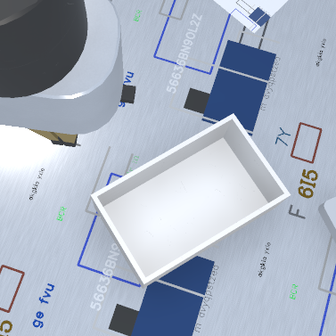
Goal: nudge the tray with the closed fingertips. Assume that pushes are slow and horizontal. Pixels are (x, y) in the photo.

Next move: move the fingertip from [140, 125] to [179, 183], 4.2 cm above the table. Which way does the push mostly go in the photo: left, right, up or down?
down

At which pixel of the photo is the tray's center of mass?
[186, 203]

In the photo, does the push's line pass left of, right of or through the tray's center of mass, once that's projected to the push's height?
Through it

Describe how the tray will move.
It slides along with almost no turn.
